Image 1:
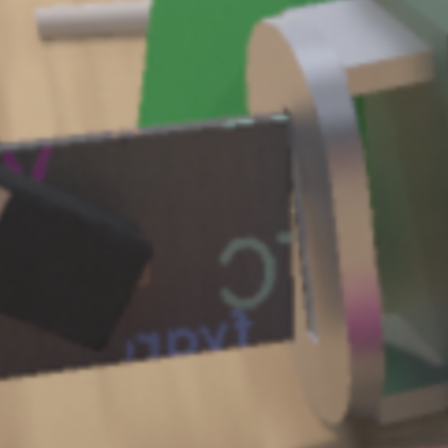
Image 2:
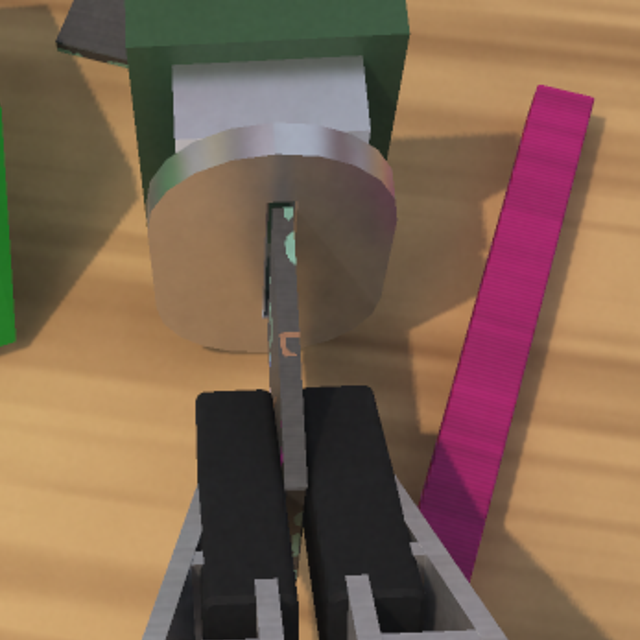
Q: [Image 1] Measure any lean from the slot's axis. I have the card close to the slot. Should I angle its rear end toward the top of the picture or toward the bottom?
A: Bottom
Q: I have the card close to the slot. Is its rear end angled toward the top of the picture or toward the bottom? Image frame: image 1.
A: Top
